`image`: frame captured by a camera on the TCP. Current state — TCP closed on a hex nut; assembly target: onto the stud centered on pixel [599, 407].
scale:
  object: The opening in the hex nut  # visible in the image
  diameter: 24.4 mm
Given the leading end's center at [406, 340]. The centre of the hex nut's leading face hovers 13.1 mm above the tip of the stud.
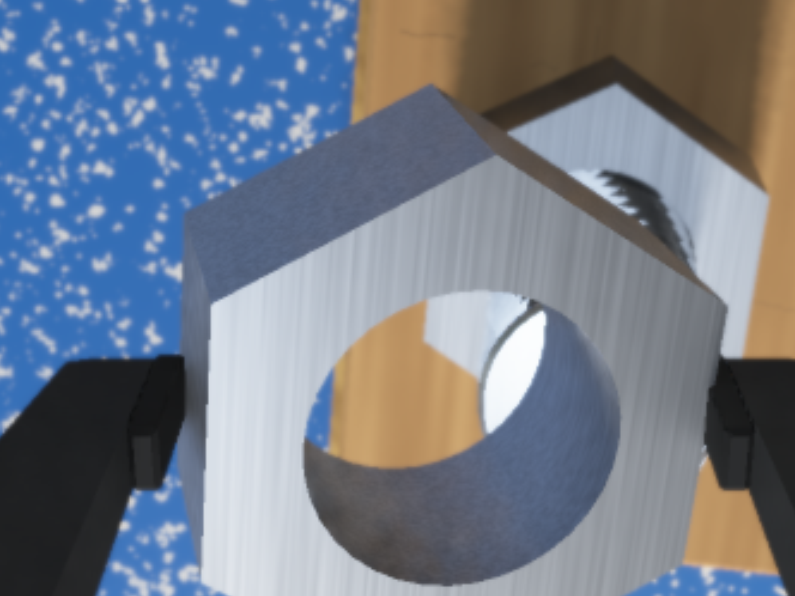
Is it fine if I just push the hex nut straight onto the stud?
Not yet. Tilt the hex nut's rear end 17.5° left and 2.7° to the near side, pivoting on its leading end. Shift the hex nut 0.0177 m right and 0.0095 m to the far side. Then guide it straight on.
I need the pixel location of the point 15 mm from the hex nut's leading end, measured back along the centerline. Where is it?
[448, 414]
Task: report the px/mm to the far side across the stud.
9.9
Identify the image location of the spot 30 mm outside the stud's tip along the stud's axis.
[606, 547]
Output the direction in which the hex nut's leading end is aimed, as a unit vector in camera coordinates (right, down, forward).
[-0.23, -0.43, 0.87]
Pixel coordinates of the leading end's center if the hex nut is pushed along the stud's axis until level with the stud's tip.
[419, 294]
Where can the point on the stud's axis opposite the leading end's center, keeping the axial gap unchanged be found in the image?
[602, 461]
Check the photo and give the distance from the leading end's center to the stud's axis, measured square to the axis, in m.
0.0201 m
